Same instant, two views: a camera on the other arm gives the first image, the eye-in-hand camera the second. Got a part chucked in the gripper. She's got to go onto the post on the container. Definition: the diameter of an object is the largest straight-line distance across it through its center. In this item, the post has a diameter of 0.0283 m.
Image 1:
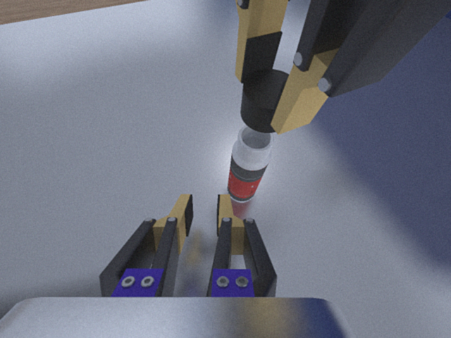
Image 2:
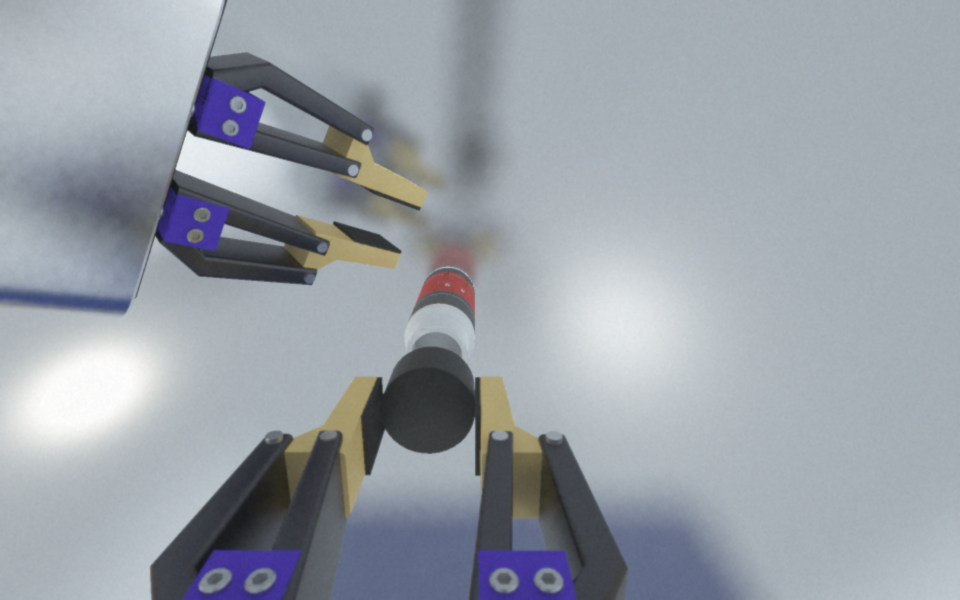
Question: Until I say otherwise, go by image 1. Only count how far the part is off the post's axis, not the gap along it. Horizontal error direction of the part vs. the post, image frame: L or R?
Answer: R

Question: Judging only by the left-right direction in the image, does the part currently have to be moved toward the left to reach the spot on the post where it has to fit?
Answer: Yes

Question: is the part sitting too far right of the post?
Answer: yes

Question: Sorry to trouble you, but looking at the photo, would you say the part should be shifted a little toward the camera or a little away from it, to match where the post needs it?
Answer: toward

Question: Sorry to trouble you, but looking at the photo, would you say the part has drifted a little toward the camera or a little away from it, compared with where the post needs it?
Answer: away
